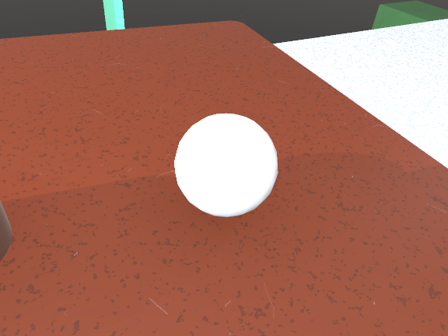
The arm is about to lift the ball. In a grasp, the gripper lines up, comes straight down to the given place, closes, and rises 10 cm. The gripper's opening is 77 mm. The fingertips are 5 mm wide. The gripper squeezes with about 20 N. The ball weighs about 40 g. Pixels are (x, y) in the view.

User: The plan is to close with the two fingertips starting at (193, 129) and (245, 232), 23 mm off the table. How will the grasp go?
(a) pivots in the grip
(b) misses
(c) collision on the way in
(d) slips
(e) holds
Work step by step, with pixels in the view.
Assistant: Way in: clear.
The fingers overlap it by 27 mm from their tips.
Width at the pads: 49 mm
Once gripped, the pads press on it about 10° from head-on.
Weight: about 40 g
Center of mass: (226, 164), 6 mm horizontally from the middle of where it's gripped
The pads can hold that.
Answer: e
